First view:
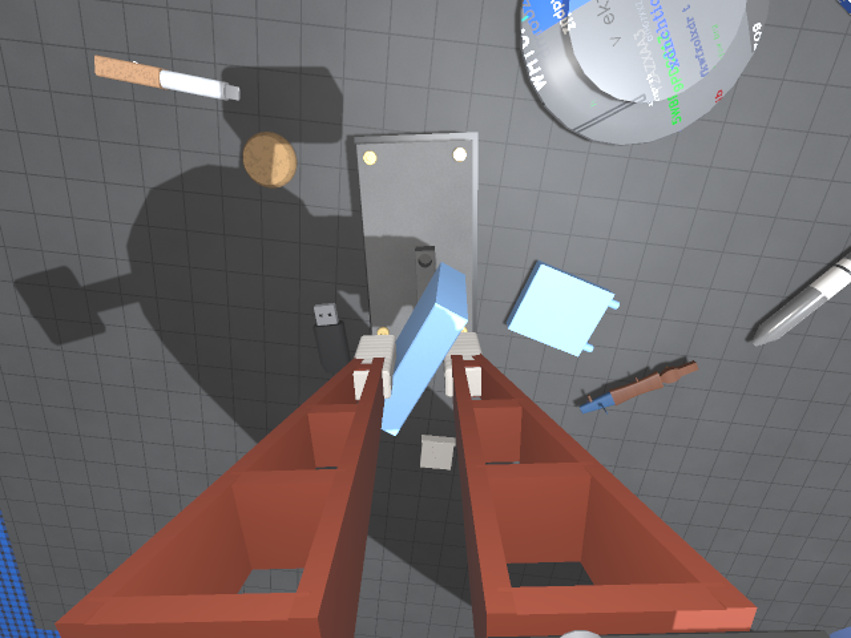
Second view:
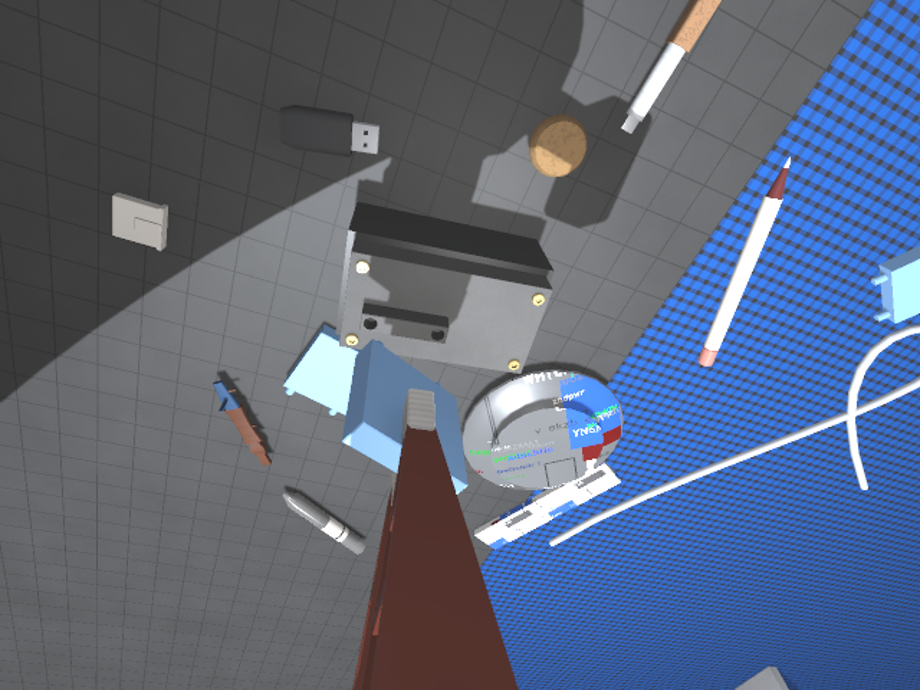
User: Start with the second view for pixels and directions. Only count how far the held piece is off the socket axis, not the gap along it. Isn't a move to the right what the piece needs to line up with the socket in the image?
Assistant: No
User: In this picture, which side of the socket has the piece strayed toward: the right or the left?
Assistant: It has strayed toward the right.
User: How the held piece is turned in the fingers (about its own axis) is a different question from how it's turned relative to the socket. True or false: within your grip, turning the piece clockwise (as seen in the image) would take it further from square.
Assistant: True
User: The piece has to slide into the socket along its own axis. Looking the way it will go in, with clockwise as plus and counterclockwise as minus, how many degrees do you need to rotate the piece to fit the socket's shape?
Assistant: -31°
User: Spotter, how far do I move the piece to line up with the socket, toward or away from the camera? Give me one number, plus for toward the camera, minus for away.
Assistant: +1.1 mm
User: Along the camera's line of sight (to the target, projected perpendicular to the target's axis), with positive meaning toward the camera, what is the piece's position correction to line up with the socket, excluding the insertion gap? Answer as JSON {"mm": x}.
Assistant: {"mm": 1.1}
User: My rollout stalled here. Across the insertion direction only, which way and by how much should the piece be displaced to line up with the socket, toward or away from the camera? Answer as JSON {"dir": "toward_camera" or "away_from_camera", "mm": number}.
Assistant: {"dir": "toward_camera", "mm": 1.1}
